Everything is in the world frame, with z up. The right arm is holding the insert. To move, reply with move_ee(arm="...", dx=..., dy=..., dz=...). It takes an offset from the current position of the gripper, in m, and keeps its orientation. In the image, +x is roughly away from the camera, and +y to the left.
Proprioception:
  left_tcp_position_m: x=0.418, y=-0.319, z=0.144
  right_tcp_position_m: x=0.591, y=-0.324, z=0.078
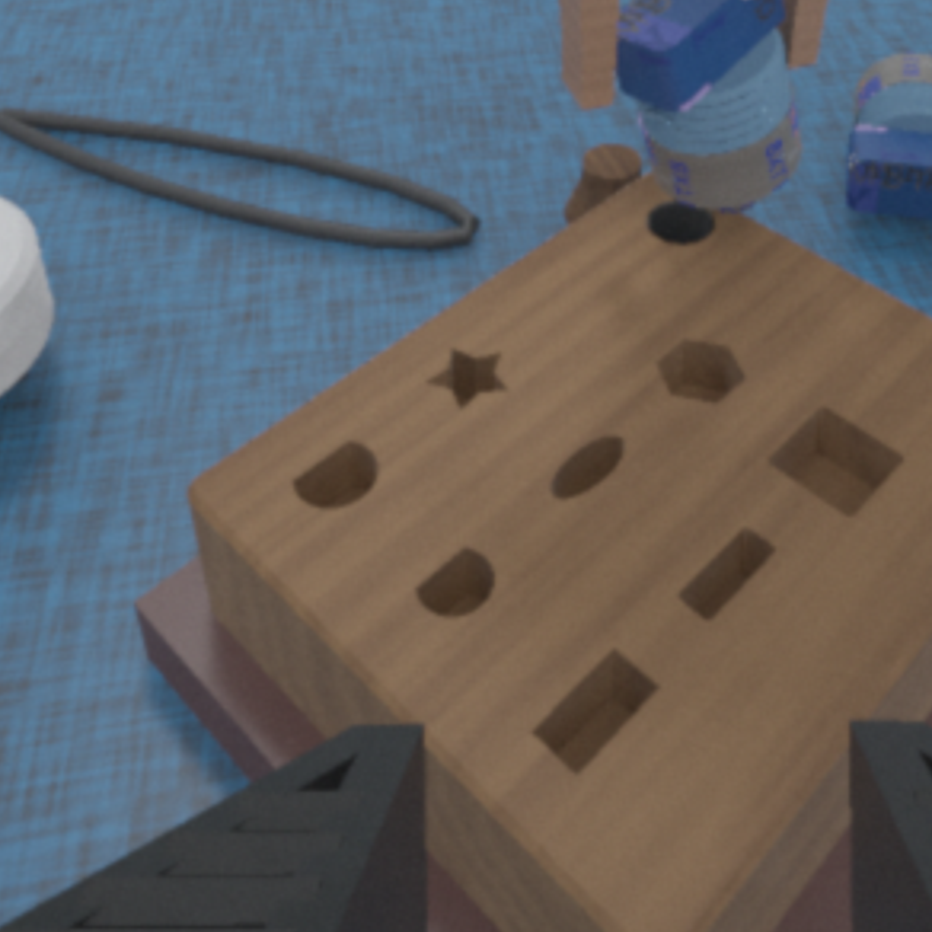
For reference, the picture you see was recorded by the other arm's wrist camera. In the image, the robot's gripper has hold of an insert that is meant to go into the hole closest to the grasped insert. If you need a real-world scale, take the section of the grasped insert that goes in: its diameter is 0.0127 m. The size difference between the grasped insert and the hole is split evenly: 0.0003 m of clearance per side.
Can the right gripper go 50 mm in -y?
move_ee(arm="right", dx=0.000, dy=-0.050, dz=0.000)

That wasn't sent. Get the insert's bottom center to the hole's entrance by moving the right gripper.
move_ee(arm="right", dx=-0.005, dy=0.011, dz=-0.003)
